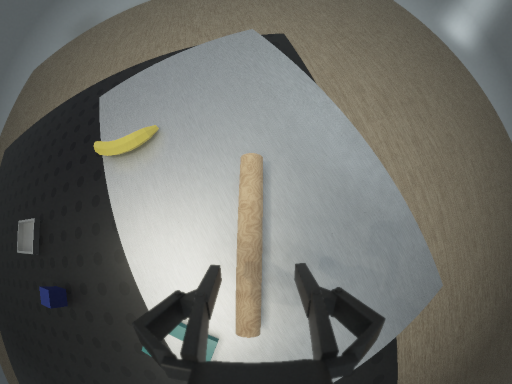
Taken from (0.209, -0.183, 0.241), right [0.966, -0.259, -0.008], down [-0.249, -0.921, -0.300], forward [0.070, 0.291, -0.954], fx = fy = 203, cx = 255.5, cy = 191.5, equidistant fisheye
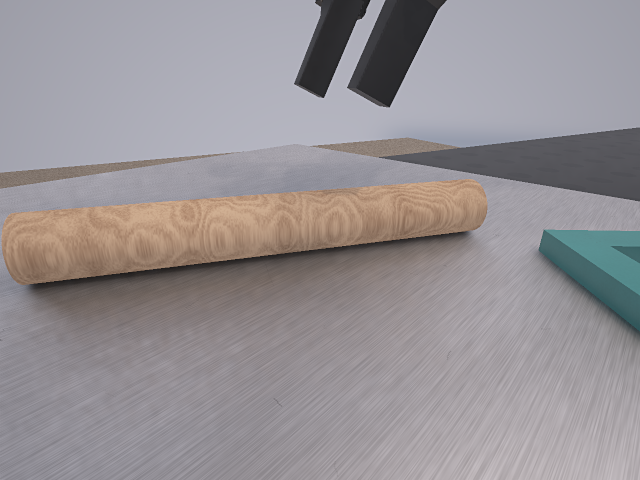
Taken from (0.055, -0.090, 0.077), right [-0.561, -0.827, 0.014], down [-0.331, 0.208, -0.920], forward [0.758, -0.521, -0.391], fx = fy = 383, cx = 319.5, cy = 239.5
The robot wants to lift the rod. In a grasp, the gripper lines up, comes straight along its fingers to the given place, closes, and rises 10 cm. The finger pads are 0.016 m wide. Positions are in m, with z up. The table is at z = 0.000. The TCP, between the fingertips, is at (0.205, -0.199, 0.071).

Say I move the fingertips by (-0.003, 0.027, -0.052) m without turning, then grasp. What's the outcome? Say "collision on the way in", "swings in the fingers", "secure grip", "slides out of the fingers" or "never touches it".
secure grip

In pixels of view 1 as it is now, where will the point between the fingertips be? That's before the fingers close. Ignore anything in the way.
(248, 245)

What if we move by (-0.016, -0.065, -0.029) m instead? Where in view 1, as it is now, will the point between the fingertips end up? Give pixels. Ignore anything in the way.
(259, 334)

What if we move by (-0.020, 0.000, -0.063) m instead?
(240, 272)
